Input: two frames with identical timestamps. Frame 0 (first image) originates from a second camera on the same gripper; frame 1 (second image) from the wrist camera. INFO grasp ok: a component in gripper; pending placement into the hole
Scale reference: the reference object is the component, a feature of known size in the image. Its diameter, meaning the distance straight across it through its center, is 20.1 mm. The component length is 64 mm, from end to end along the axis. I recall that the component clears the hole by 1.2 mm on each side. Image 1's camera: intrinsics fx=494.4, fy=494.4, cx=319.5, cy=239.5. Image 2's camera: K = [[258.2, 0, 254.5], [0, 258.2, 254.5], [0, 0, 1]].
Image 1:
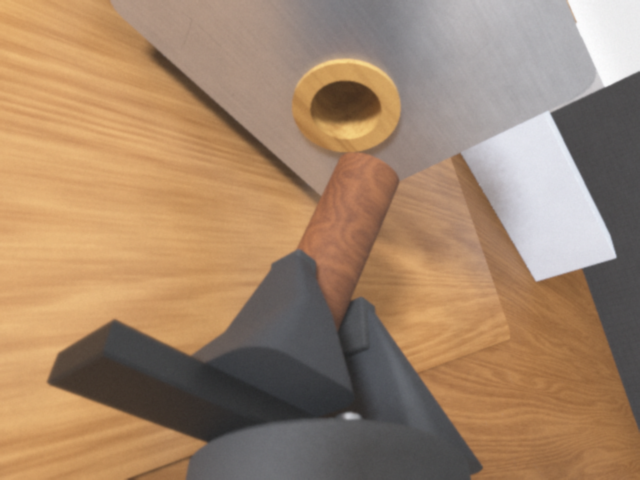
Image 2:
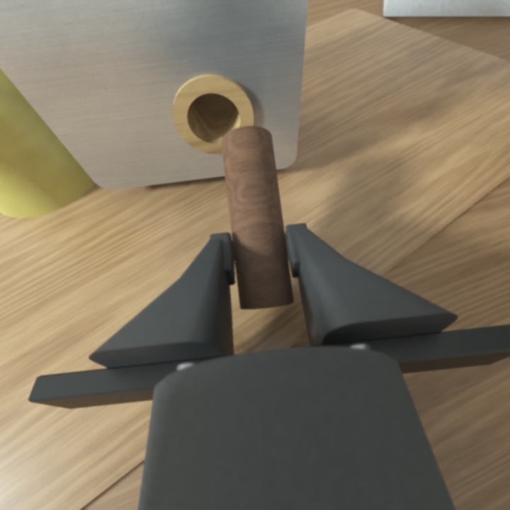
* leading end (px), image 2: [246, 141]
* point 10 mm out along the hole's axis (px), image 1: [344, 132]
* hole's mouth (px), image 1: [345, 111]
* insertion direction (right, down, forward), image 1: [0.08, -0.79, 0.61]
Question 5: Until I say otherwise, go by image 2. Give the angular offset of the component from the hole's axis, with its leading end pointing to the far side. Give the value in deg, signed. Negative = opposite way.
-25
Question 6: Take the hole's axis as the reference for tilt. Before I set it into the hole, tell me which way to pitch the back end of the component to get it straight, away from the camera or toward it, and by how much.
Toward the camera by 25°
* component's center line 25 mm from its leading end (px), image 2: [254, 202]
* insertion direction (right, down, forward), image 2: [-0.09, -0.86, 0.51]
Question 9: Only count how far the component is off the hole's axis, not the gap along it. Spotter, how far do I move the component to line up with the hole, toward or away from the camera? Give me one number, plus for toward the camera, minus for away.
-2 mm
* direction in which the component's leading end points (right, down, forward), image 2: [-0.12, -0.99, 0.10]
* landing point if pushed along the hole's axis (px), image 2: [243, 116]
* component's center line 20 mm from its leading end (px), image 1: [344, 227]
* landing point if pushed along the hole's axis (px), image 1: [369, 136]
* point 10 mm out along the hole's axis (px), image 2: [214, 135]
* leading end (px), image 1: [368, 172]
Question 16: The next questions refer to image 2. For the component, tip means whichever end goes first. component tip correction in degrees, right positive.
3
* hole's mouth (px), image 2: [214, 120]
